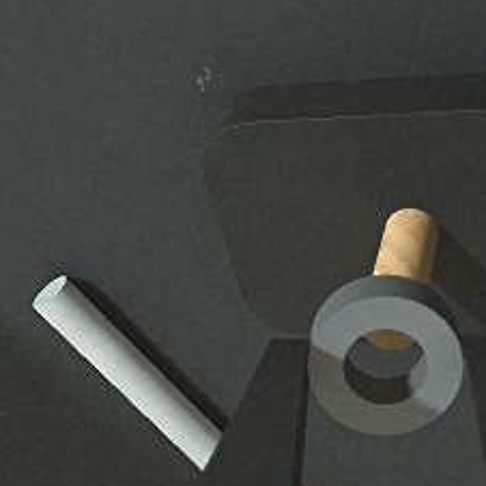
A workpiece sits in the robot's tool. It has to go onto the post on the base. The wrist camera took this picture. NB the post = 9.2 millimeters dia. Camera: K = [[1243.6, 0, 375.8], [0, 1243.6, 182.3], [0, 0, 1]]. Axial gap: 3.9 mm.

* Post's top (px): (388, 328)
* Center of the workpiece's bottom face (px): (384, 341)
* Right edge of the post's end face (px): (417, 335)
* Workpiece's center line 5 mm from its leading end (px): (385, 357)
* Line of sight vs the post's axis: 44°
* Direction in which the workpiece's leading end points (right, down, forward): [0.00, -0.34, 0.94]
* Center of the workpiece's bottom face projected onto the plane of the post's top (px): (389, 324)
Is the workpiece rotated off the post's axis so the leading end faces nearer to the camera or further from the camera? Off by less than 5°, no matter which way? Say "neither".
Further
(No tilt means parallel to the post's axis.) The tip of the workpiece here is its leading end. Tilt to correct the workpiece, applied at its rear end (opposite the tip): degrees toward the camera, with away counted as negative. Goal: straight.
-19°
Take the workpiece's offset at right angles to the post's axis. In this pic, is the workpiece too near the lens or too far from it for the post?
Too near
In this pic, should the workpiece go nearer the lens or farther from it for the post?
Farther
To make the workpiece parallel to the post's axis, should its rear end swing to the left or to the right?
Left
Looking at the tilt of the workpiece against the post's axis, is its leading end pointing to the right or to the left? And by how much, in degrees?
7° left
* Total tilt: 20°
